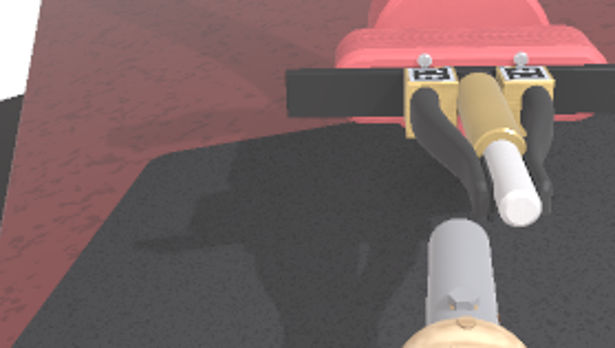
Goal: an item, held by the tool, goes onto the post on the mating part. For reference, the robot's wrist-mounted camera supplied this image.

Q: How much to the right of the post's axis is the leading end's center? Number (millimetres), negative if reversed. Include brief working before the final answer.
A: Leading end at (459, 245), post at (521, 210)
Gap along the axis ≈ 2.0 mm
Pushed straight on, it lands at (458, 241)
Its miss has a component of 68.9 px to the left
Scale that way ≈ 4.05 px/mm
Offset = 68.9 / 4.05 = 17.0 mm
Answer: -17.0

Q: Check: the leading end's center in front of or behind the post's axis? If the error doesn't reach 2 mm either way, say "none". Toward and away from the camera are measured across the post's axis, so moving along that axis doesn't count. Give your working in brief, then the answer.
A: Leading end at (459, 245), post at (521, 210)
Gap along the axis ≈ 2.0 mm
Pushed straight on, it lands at (458, 241)
Its miss has a component of 12.9 px away from the viewer
Scale that way ≈ 3.58 px/mm
Offset = 12.9 / 3.58 = 3.6 mm
Answer: behind

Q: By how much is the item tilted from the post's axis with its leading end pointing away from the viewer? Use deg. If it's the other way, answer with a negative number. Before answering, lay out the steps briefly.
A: Leading end at (459, 245)
30 mm back along its center line: (461, 312)
If it were straight, that would be at (473, 312)
The difference has a component of 3.1 px toward the viewer
At about 3.98 px/mm, that's 3.1 / 3.98 = 0.8 mm
Its tail end leans asin(0.8 / 30) = 2° that way, so its leading end points away from the viewer
Answer: +2

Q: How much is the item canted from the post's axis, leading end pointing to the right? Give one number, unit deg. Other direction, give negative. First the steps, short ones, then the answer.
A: Leading end at (459, 245)
30 mm back along its center line: (461, 312)
If it were straight, that would be at (473, 312)
The difference has a component of 10.8 px to the left
At about 4.63 px/mm, that's 10.8 / 4.63 = 2.3 mm
Its tail end leans asin(2.3 / 30) = 4° that way, so its leading end points to the right
Answer: +4

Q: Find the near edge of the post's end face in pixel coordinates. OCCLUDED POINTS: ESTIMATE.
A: (517, 197)

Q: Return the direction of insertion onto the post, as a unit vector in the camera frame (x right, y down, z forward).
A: [0.01, -0.34, 0.94]

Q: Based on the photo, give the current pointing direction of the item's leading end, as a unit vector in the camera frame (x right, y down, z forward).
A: [0.09, -0.34, 0.94]

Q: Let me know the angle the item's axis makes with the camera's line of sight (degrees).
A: 29 degrees

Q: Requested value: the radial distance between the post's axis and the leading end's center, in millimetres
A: 17.4 mm
